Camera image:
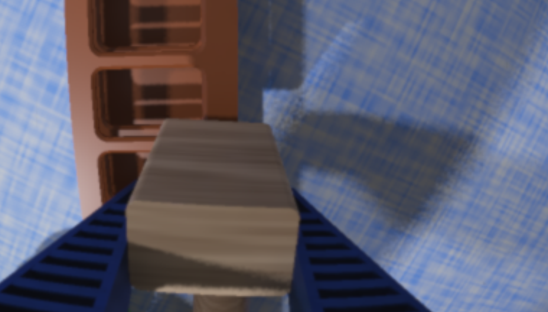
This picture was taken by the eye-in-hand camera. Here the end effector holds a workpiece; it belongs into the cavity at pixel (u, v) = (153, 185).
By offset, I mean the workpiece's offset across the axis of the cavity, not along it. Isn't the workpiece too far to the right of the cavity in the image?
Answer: Yes
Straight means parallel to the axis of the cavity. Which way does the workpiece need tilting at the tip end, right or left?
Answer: Left
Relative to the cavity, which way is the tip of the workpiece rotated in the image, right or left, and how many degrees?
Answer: Right, 4 degrees
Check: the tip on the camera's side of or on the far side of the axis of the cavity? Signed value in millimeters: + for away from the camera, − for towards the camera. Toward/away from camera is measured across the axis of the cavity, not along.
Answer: -17.9
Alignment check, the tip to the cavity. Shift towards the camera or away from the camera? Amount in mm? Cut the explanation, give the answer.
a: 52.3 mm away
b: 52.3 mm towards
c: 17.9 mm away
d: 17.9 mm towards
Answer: c
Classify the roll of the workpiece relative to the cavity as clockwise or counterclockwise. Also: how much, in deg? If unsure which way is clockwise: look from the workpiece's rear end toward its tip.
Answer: 4 deg clockwise
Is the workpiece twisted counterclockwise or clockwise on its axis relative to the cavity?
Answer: clockwise
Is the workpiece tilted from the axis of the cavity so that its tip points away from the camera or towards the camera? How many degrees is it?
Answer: 0 deg
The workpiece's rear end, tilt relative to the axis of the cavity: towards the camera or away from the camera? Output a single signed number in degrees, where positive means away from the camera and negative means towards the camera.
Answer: 0
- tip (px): (215, 153)
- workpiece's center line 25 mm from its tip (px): (214, 182)
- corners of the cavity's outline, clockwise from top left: (99, 154), (204, 152), (206, 213), (106, 215)
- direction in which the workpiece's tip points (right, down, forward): [-0.04, -0.17, 0.98]
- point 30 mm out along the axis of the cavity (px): (148, 222)
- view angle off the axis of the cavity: 24 deg
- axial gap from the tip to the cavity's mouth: 13.0 mm
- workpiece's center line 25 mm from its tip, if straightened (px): (220, 182)
